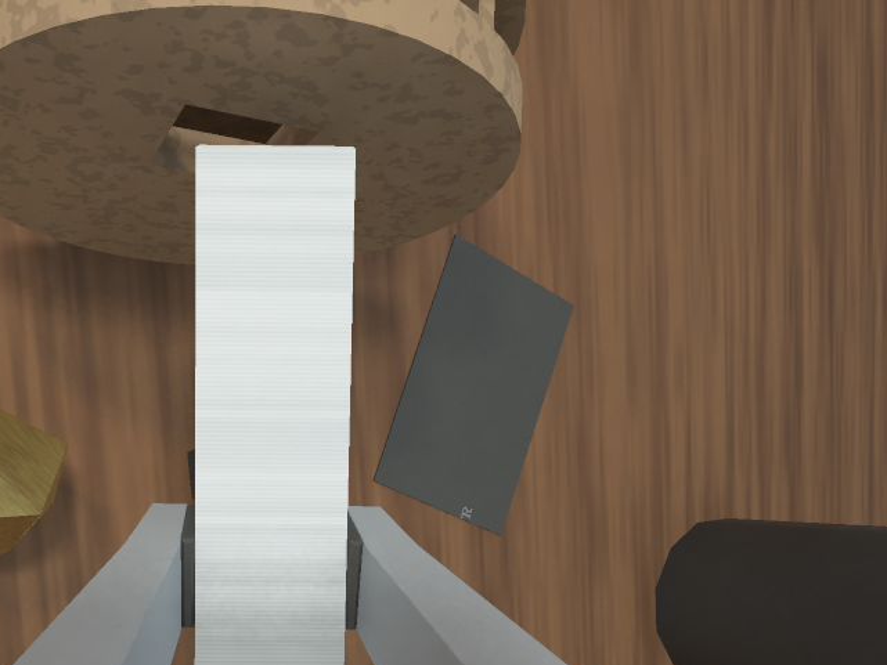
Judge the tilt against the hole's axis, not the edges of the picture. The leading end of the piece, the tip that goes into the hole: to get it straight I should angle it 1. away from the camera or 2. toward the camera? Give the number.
1
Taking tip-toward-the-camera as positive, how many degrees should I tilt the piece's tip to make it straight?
-2 degrees
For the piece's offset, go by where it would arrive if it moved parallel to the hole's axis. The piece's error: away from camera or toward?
Toward the camera.
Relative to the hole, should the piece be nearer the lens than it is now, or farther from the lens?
Farther
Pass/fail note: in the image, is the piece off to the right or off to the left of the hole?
Off to the right
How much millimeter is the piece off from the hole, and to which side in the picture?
7.0 mm to the right
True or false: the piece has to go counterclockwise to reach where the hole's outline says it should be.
False.
